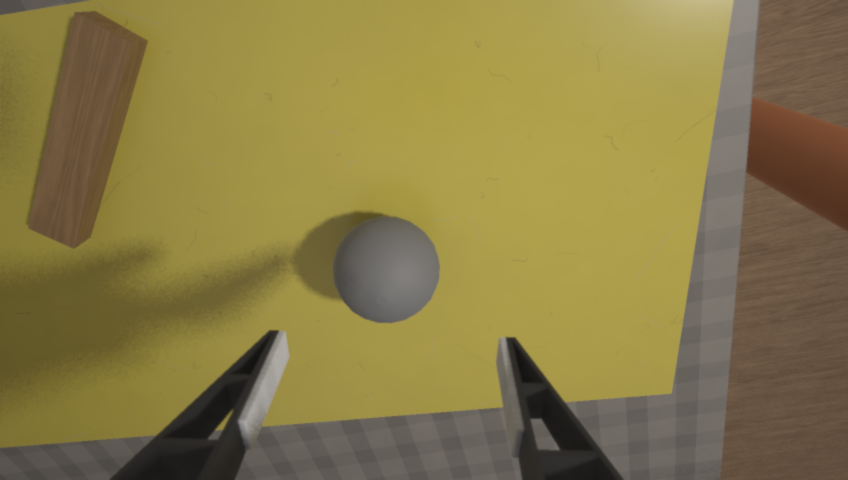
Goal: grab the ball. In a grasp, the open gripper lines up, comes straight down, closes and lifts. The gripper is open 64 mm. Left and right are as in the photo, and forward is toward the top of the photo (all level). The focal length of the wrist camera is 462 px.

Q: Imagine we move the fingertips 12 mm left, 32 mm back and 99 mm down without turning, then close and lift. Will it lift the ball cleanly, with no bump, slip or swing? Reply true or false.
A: true

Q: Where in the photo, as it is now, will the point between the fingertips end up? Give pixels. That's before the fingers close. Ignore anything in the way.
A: (386, 265)

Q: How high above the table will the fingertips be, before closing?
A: 36 mm
